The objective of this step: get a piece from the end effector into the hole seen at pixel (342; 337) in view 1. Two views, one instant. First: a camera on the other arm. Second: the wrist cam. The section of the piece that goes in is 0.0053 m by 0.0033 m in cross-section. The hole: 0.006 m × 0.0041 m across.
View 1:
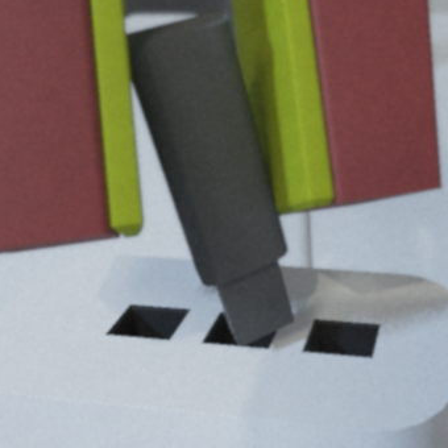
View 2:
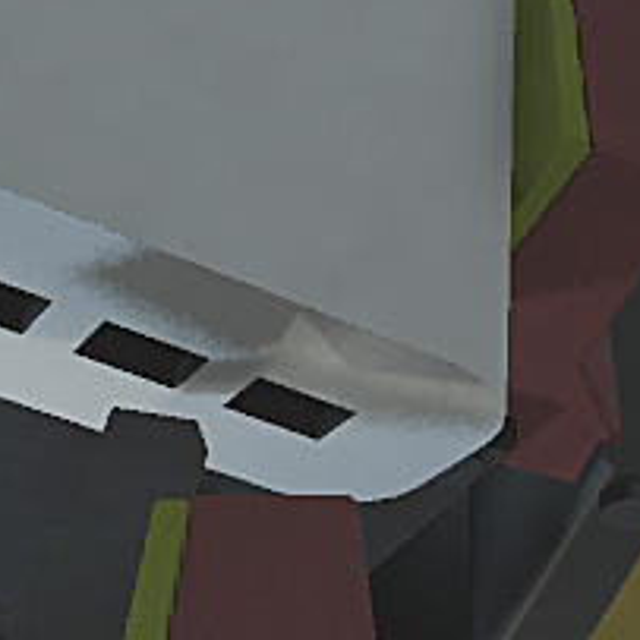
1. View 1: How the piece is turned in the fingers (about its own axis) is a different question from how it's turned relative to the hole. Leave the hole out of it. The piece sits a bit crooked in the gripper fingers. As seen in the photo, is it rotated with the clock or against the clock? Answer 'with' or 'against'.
against

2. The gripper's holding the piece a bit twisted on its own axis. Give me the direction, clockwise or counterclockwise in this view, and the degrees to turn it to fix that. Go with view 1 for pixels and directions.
Clockwise, 6°

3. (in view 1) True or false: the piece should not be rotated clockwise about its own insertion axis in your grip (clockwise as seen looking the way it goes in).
False

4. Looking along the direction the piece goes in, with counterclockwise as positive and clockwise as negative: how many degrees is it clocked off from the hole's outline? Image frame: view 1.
37°

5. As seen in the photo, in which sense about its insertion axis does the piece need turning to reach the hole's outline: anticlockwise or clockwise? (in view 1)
clockwise

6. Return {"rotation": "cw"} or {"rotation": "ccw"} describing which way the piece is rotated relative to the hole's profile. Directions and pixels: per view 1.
{"rotation": "ccw"}

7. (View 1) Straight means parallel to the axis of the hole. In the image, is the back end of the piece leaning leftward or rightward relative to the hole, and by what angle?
Leftward, 8°

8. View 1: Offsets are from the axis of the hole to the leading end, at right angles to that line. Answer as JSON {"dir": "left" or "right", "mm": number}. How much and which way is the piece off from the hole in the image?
{"dir": "left", "mm": 7.2}

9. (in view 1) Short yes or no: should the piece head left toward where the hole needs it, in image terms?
No
